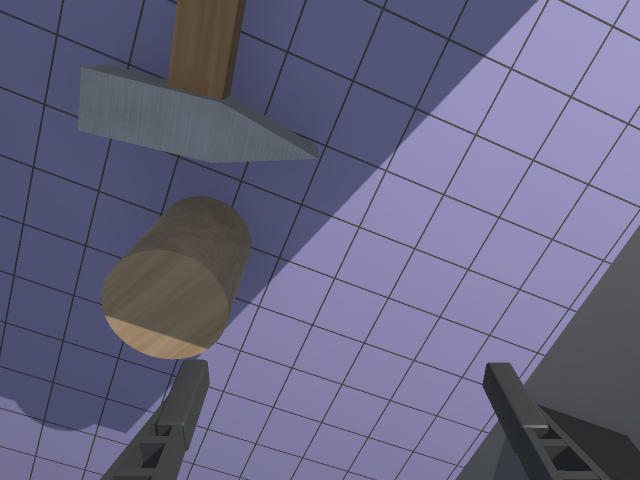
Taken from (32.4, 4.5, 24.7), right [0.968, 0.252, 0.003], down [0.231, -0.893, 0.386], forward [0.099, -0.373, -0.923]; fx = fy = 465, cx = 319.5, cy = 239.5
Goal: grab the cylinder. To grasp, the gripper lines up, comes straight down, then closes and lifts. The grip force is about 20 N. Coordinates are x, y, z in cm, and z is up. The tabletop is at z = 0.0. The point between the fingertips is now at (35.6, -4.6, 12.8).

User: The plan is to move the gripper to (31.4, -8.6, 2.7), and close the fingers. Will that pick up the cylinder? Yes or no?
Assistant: No

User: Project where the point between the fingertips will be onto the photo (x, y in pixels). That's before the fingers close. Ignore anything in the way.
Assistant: (241, 294)
